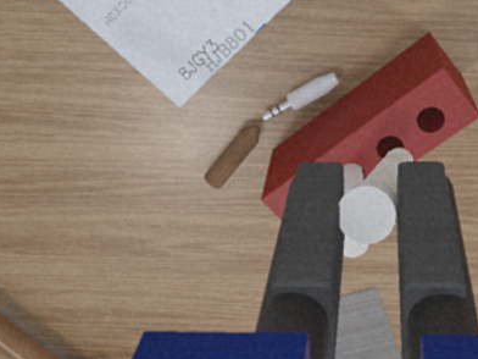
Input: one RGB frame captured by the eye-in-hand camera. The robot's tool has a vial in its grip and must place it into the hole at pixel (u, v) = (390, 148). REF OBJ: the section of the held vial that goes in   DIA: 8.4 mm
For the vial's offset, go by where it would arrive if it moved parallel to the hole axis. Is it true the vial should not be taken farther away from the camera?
No
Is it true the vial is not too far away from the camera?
Yes
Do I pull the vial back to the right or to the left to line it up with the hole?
left
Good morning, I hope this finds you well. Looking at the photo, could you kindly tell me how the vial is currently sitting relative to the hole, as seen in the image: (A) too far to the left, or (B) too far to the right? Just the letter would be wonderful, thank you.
B
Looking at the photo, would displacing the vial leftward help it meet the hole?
Yes
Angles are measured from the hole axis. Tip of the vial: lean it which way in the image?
Left
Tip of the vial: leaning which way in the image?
Right
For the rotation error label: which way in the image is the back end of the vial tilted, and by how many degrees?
Left, 5°
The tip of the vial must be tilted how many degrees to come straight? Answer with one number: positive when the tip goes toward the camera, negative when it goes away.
+21°
